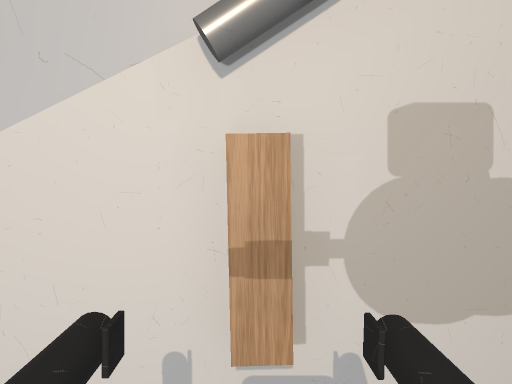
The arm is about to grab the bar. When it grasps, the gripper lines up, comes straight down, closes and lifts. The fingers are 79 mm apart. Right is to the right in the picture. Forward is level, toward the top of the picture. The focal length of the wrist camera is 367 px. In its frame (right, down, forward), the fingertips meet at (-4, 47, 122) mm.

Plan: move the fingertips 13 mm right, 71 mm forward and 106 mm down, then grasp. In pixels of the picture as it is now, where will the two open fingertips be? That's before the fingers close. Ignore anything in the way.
(202, 141) and (331, 143)

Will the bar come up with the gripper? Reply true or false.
true

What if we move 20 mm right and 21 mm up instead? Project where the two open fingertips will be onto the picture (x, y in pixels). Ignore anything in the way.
(174, 364) and (459, 366)

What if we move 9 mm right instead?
(150, 332) and (388, 333)

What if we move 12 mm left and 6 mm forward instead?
(88, 313) and (328, 315)

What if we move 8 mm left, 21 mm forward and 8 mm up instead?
(88, 276) and (347, 279)
